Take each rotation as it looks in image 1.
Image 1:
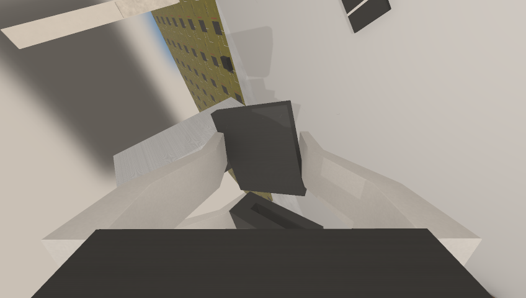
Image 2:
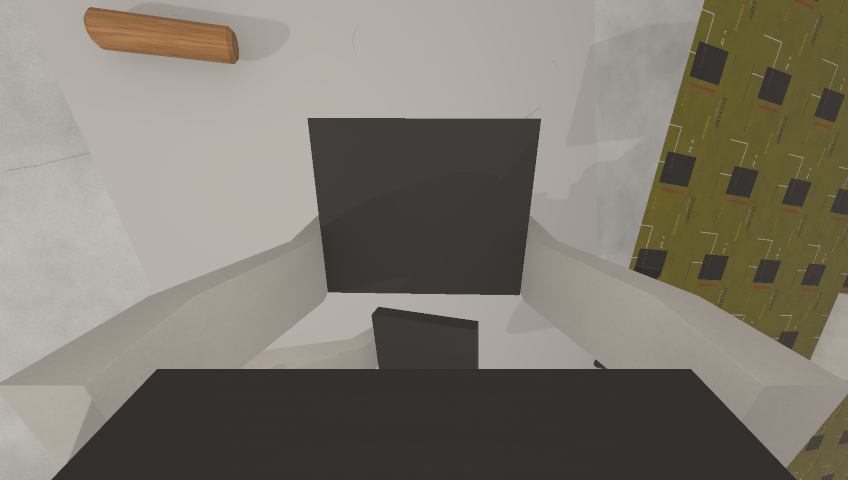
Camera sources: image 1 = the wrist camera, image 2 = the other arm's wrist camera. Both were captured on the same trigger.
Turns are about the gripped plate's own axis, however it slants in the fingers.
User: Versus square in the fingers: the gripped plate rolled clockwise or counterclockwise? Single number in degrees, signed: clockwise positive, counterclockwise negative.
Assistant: 23
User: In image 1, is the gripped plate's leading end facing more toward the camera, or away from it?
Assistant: away
